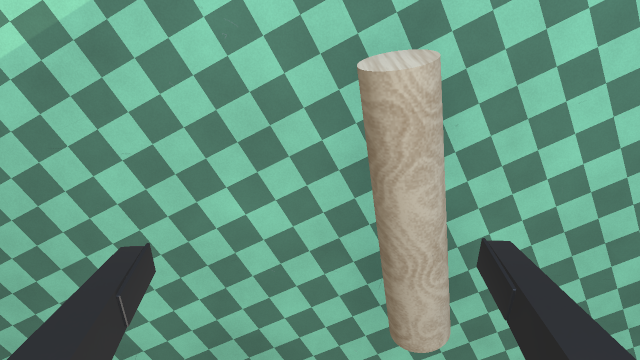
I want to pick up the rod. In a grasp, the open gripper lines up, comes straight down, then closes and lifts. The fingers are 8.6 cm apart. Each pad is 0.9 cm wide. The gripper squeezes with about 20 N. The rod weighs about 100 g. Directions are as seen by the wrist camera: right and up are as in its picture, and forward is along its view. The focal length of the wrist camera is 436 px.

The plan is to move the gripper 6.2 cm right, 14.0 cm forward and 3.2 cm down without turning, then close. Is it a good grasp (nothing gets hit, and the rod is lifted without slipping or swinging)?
Yes.

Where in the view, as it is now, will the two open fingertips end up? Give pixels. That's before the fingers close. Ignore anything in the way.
(350, 268) and (497, 266)
